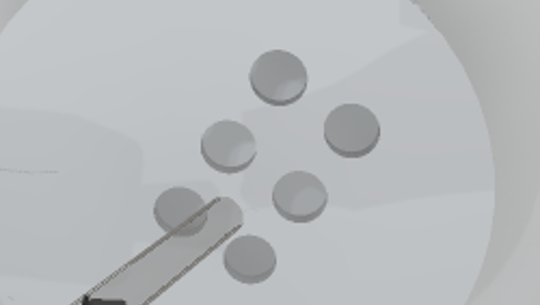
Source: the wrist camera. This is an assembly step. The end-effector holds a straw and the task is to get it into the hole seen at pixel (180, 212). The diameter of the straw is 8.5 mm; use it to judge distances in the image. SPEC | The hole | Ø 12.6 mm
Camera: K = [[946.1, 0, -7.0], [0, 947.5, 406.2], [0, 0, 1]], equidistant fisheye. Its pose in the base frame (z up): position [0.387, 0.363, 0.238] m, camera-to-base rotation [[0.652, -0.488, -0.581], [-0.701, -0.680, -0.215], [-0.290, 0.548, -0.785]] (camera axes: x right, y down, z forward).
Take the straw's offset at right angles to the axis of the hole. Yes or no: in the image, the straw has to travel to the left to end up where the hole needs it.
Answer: Yes

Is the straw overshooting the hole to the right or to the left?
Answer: right

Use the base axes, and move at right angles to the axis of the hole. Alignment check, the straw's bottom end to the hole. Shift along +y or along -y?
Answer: +y

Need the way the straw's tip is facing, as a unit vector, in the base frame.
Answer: [0.26, -0.23, -0.94]

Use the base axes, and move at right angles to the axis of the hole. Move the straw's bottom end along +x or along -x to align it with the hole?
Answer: -x

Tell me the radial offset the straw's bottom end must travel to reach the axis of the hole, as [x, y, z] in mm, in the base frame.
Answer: [-12.1, 3.5, 0.0]

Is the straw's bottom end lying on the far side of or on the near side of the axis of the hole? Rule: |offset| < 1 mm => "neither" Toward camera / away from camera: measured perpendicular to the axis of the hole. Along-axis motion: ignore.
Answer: near side

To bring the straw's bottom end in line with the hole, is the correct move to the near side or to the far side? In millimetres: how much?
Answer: 7.9 mm to the far side

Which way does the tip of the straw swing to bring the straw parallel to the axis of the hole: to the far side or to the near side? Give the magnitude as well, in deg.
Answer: 5 degrees to the far side
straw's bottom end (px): (225, 215)

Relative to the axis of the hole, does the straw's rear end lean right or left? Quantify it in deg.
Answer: 20 degrees left

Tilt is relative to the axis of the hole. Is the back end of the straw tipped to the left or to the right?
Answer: left
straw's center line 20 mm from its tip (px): (183, 248)
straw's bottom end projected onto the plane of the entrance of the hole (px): (229, 193)
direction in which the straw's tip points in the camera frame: [0.60, -0.48, 0.64]
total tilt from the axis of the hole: 20 degrees
